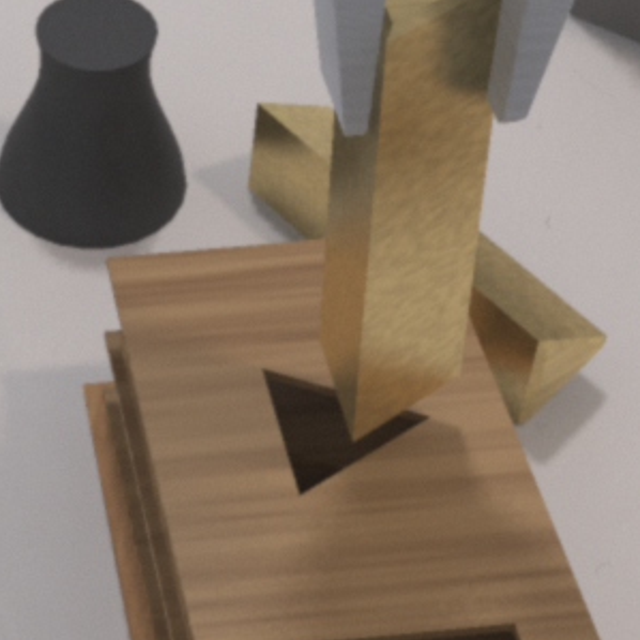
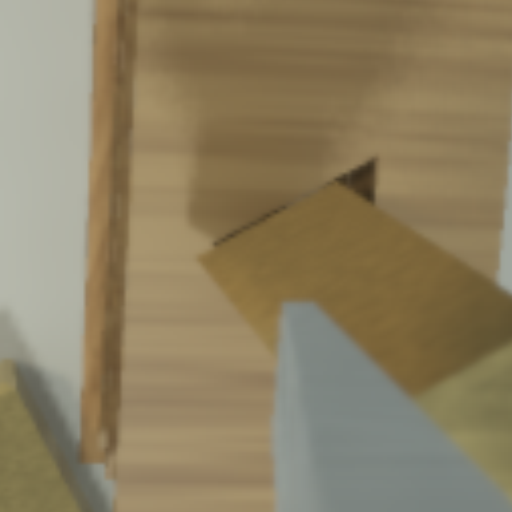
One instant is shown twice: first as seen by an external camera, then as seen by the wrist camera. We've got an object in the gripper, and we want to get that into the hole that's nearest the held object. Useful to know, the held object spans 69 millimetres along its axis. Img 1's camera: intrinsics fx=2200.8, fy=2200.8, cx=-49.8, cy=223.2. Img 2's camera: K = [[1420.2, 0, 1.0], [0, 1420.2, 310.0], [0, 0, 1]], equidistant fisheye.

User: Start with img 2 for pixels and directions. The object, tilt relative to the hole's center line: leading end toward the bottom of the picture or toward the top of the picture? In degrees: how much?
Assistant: Up, 0.2°
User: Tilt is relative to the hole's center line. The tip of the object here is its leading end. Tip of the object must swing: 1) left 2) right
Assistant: 2
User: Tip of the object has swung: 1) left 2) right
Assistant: 1
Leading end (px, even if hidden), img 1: [376, 390]
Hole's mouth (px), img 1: [330, 425]
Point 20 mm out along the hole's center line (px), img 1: [343, 322]
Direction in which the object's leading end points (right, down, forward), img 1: [0.06, 0.75, 0.65]
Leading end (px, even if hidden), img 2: [283, 257]
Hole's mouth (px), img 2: [318, 247]
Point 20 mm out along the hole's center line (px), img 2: [355, 282]
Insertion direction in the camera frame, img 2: [-0.01, -0.25, 0.97]
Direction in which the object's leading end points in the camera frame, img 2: [-0.04, -0.25, 0.97]
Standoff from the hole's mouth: 6 mm
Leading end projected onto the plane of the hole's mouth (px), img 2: [274, 247]
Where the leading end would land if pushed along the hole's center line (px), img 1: [372, 421]
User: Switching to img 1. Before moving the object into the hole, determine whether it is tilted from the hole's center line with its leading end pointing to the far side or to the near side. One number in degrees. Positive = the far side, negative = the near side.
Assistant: 0.6
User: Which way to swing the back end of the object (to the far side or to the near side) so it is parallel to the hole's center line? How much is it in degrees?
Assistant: Far side, 0.6°
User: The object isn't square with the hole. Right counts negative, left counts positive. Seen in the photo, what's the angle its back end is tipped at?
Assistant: 2.0°
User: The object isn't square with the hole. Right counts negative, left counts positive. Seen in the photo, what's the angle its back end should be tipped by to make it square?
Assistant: -2.0°
